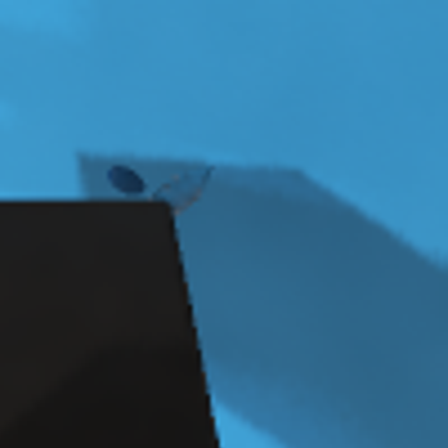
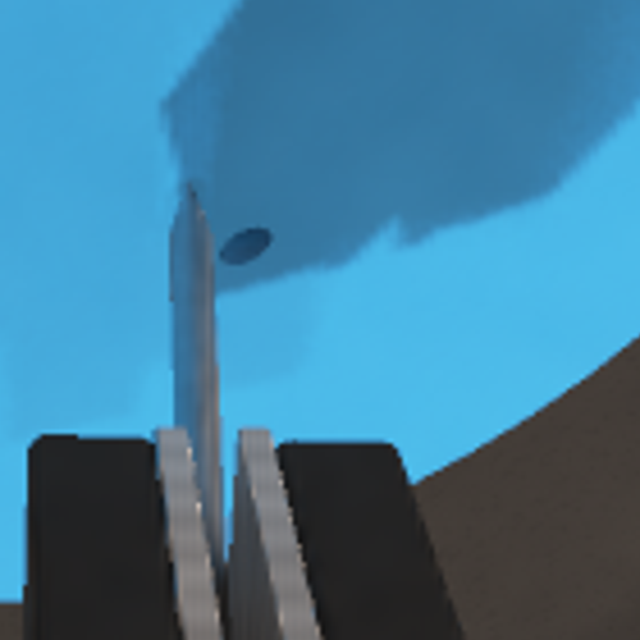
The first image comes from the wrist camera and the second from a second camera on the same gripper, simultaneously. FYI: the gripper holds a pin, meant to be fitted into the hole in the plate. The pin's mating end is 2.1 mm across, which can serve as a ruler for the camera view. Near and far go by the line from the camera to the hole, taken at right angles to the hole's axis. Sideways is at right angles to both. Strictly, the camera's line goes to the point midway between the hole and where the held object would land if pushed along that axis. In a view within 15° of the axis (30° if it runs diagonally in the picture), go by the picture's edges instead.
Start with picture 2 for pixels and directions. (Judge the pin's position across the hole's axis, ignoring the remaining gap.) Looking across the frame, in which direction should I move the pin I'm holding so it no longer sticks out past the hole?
To the right.
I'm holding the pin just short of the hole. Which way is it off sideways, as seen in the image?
Left.
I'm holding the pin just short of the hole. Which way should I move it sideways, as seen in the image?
Right.
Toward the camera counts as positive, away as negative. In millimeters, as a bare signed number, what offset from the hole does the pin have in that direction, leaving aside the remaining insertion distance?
7.8
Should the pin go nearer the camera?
No
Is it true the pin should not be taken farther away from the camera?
No
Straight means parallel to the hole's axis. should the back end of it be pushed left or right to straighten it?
right
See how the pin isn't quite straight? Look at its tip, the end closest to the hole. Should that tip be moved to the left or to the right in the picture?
Left
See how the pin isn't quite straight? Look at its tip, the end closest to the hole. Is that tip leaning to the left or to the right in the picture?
Right
